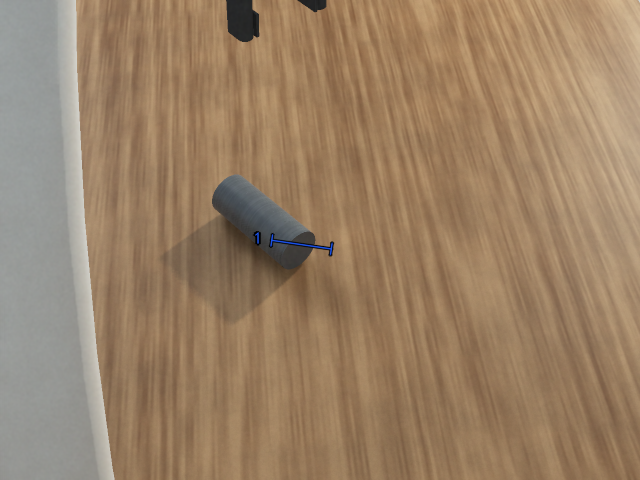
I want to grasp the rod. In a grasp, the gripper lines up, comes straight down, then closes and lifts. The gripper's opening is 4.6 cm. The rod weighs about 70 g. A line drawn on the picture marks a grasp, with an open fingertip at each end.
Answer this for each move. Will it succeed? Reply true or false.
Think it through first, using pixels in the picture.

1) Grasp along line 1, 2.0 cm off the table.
Open fingertips: (271, 240) and (331, 248)
Way in: a finger hits the rod at (273, 218).
Answer: false
